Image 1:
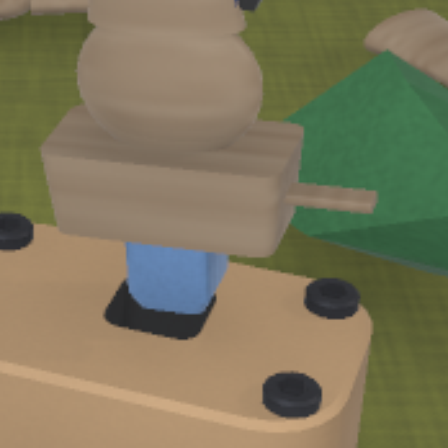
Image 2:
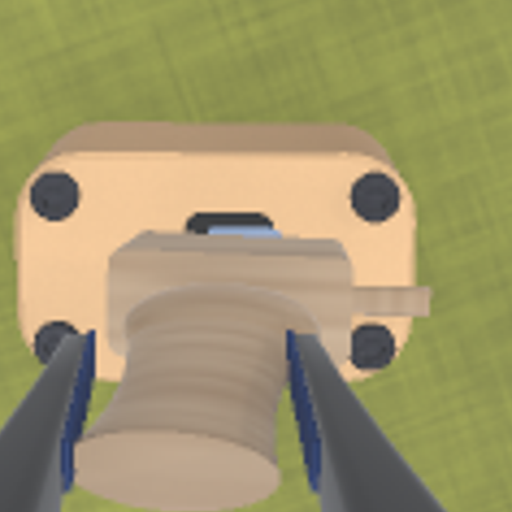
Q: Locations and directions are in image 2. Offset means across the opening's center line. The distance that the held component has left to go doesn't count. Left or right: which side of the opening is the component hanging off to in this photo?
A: right
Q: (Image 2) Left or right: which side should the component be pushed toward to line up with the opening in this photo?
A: left
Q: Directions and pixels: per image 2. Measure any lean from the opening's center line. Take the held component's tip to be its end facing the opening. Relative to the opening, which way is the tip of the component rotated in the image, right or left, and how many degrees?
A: Right, 6 degrees
